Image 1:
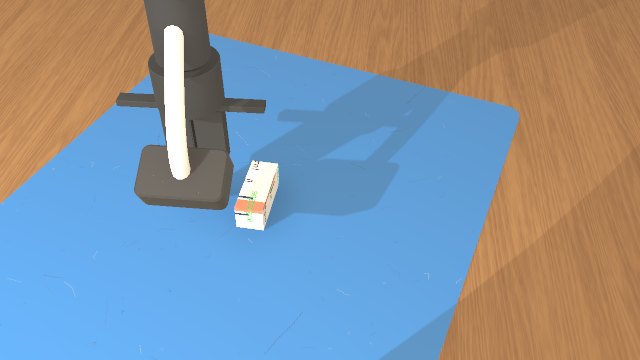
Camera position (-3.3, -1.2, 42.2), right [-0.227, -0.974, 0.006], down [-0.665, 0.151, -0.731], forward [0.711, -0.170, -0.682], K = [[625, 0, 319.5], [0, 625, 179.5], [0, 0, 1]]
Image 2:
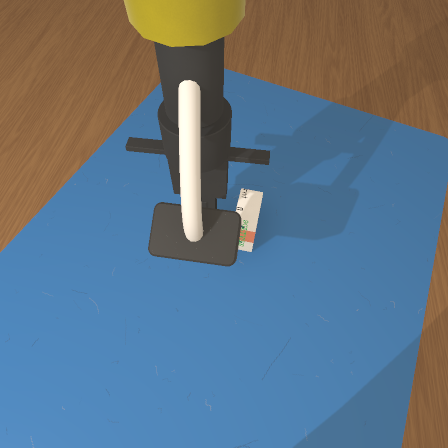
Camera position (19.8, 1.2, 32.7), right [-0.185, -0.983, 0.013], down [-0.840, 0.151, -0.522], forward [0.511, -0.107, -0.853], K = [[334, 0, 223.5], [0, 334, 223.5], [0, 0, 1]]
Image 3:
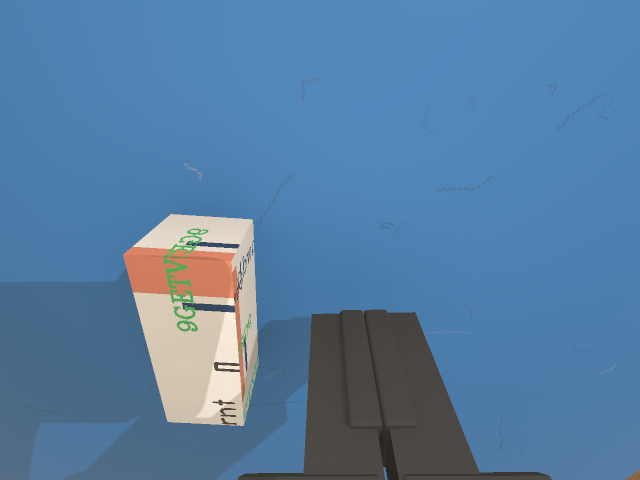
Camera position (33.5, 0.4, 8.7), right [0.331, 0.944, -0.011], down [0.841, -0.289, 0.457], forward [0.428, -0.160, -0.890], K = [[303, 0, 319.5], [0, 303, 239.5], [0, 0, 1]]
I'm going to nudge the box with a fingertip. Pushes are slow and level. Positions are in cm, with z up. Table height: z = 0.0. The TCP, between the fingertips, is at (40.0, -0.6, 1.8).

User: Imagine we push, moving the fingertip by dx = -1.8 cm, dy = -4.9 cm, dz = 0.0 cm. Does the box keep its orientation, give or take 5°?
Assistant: No
